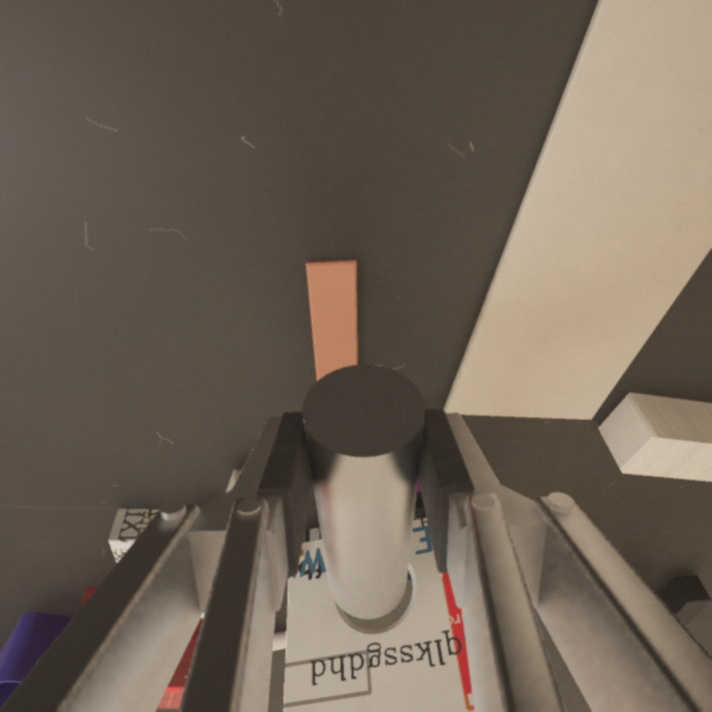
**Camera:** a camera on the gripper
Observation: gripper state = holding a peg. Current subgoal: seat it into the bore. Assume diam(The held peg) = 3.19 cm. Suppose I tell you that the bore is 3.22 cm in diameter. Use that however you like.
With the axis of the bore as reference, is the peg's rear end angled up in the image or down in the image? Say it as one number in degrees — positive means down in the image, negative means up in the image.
-1
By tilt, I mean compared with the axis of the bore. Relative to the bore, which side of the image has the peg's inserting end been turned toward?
Left
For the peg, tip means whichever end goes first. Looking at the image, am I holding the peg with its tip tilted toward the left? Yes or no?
Yes
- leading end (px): (367, 577)
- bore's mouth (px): (374, 587)
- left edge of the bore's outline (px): (338, 591)
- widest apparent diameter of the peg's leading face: 79 px
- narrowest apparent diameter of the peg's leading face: 78 px
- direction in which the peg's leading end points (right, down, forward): [0.03, 0.73, 0.68]
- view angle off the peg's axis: 23°
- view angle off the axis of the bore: 25°
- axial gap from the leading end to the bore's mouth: 11 mm
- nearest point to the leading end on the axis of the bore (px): (367, 577)
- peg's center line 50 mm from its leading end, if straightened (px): (327, 520)
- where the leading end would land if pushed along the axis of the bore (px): (374, 587)
